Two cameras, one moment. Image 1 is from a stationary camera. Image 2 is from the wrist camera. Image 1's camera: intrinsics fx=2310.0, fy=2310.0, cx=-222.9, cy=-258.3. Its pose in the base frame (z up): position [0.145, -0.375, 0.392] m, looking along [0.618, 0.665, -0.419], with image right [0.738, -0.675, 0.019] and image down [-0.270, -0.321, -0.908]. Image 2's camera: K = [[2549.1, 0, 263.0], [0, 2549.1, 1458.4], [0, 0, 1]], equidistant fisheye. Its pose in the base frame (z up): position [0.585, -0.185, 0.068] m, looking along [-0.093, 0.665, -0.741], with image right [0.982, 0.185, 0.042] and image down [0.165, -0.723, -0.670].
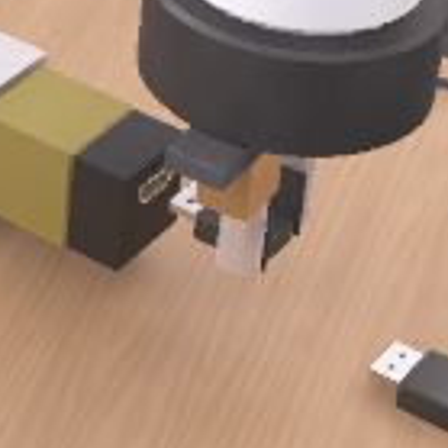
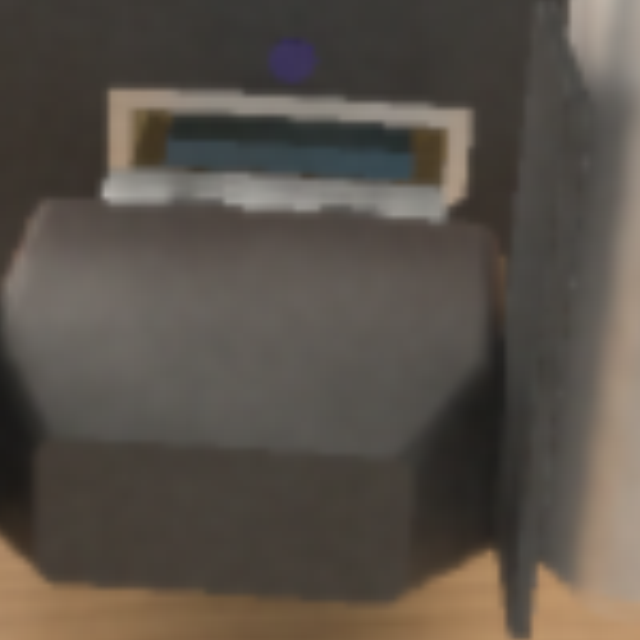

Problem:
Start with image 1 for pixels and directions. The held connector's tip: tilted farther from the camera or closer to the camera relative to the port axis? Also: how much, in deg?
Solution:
0 degrees
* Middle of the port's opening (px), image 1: (156, 184)
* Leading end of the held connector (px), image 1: (181, 196)
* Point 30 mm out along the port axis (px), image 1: (255, 230)
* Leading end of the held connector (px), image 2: (276, 222)
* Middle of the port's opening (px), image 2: (287, 164)
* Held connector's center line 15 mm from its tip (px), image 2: (251, 354)
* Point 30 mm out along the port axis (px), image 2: (238, 430)
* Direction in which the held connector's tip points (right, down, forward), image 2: [0.06, -0.74, 0.67]
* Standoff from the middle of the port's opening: 7.9 mm
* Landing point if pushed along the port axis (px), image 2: (286, 165)
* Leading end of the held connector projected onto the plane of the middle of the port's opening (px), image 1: (156, 184)
